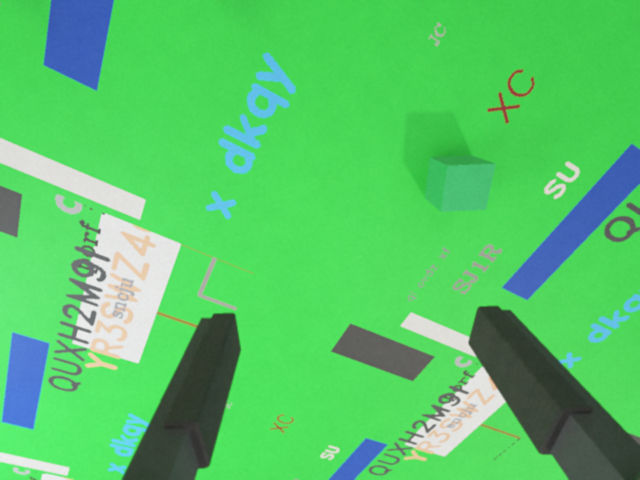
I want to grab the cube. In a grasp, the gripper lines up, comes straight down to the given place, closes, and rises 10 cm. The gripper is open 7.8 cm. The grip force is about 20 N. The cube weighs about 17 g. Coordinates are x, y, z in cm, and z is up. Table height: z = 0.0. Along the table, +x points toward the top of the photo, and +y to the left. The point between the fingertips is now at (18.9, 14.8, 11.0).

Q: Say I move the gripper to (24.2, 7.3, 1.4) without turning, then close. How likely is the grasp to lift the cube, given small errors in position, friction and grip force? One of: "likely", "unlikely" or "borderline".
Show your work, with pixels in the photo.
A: Open fingertips: (402, 131) and (539, 130)
Their height above the table: 1.4 cm
Way in: clear.
Between the pads: nothing. They close 0.9 cm to the side of it.
Answer: unlikely

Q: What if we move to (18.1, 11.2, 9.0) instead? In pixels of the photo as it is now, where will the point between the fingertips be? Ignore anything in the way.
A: (436, 307)

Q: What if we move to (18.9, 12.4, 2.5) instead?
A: (376, 227)

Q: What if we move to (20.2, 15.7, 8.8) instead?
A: (326, 260)

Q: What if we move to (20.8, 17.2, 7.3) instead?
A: (289, 230)

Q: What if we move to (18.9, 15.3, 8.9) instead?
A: (338, 290)

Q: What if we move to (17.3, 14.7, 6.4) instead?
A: (343, 288)

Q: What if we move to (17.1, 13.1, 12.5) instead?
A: (415, 403)

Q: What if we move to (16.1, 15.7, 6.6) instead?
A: (324, 310)
